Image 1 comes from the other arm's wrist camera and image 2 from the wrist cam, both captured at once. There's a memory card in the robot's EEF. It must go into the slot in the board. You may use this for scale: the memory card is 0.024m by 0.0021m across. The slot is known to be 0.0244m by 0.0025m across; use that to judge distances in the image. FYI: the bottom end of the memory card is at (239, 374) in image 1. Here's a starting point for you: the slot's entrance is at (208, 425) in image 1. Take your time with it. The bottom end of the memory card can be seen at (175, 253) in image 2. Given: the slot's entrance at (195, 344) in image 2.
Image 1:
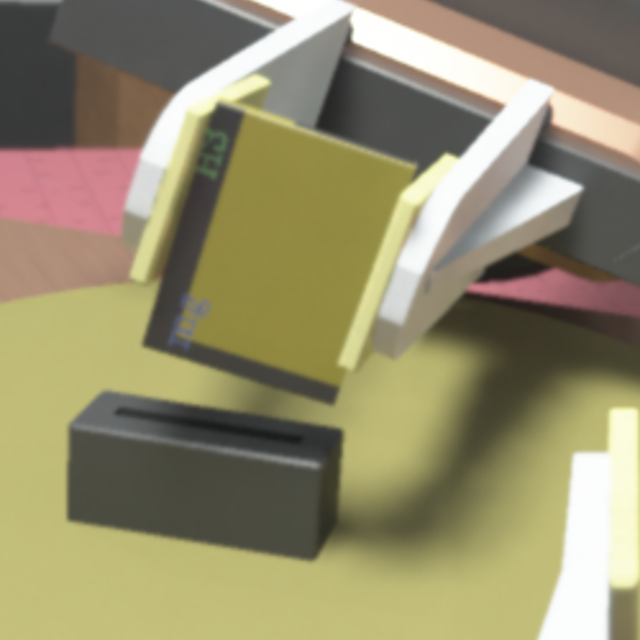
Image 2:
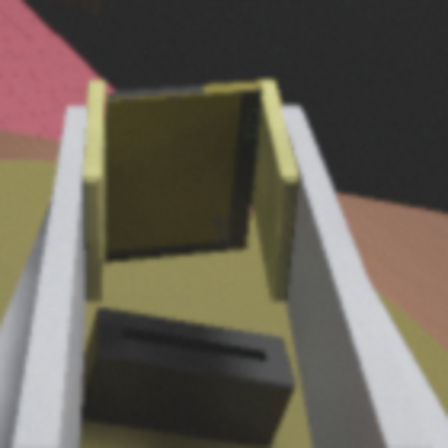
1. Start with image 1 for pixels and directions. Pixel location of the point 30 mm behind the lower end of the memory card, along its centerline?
(312, 147)

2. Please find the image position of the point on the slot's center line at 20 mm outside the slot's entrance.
(216, 280)

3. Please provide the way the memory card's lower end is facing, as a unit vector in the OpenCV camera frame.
[-0.34, 0.91, 0.25]

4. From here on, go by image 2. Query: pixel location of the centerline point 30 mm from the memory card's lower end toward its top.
(185, 101)

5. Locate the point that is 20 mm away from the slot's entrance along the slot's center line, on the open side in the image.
(229, 246)

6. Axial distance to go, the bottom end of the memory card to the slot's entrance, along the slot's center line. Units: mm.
11.4 mm

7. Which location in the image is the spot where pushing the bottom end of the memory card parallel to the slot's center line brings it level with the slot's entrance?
(157, 307)

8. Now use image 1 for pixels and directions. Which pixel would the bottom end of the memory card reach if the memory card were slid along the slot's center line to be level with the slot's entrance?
(234, 458)

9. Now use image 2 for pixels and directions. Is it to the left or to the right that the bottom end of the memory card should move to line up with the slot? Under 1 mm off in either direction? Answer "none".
Right

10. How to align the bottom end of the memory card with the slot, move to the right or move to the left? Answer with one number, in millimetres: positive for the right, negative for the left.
7.8

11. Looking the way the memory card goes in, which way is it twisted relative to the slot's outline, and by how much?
Counterclockwise, 8°

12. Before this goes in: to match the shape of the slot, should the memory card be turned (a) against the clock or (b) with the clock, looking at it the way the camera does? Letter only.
b

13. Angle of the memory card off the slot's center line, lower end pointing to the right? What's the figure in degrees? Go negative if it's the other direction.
10

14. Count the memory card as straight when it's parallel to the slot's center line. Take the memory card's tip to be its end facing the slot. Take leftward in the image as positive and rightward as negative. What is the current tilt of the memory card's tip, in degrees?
-10°

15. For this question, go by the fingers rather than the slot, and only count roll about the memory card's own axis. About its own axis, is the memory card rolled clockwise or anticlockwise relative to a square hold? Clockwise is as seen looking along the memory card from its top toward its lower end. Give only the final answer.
Anticlockwise

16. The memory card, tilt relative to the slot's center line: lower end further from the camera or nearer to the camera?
Further

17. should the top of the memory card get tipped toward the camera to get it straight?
no

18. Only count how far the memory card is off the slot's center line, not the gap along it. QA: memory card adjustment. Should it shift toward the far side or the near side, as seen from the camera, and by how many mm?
Near side, 5.1 mm

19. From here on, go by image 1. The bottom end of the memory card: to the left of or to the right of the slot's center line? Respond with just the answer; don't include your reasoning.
Right

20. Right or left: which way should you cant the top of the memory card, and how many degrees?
Left, 13 degrees

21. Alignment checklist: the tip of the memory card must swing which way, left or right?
right
